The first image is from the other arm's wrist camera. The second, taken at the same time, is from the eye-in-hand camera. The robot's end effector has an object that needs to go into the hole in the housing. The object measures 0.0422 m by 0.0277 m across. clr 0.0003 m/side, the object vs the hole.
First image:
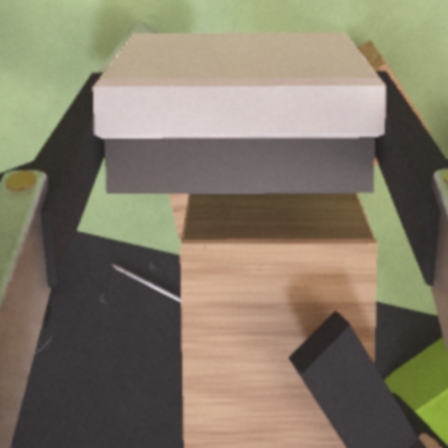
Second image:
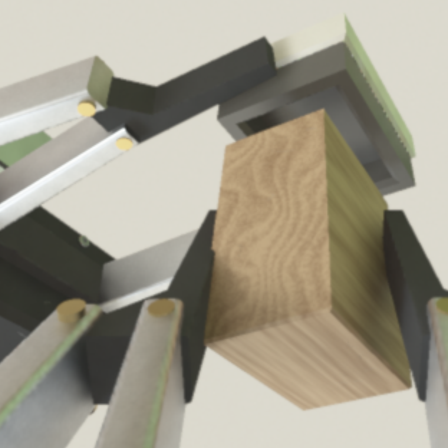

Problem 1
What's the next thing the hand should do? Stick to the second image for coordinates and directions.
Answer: Move the object 3.4 mm right and 7.6 mm farther from the camera. Then slide it straight in.

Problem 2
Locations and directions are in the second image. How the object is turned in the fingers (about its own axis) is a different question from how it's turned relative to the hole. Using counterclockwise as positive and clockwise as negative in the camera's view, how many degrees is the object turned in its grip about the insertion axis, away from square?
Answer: +27°

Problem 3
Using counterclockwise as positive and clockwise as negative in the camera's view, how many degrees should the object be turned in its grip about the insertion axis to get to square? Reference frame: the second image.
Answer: -27°
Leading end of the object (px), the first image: (274, 208)
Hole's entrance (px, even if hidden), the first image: (239, 152)
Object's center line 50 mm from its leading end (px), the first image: (274, 400)
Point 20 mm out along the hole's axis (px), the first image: (240, 233)
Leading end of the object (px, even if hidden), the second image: (311, 174)
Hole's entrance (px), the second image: (322, 155)
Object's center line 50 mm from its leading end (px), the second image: (314, 358)
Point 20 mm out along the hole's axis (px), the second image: (324, 209)
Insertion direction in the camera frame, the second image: [-0.02, -0.70, 0.71]
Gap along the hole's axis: 13.8 mm
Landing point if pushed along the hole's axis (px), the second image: (311, 137)
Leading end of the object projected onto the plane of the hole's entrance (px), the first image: (275, 152)

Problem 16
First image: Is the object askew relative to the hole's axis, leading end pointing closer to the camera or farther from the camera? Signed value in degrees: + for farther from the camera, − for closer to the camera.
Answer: 0
